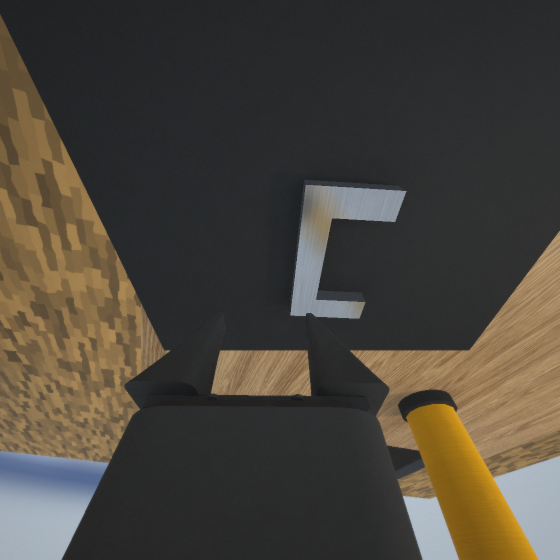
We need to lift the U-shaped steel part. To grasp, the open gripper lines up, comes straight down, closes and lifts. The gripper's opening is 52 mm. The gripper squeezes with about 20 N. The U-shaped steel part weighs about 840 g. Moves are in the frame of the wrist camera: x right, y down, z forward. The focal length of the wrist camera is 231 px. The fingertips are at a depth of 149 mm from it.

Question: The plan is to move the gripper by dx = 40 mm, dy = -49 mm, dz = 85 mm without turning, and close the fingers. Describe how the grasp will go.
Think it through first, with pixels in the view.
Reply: Open fingertips: [284, 257] and [336, 257]
Their height above the table: 5 mm
Way in: clear.
The fingers overlap it by 12 mm from their tips.
Width at the pads: 26 mm
Once gripped, the pads press on it head-on.
Weight: about 840 g
Center of mass: [326, 259], 18 mm horizontally from the middle of where it's gripped
The pads can hold that.
Answer: It's held firmly, and lifts cleanly.

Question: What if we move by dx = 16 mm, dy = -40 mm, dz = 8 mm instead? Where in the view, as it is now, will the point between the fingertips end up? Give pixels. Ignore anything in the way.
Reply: [290, 259]

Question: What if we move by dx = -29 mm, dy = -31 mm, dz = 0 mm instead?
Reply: [220, 271]
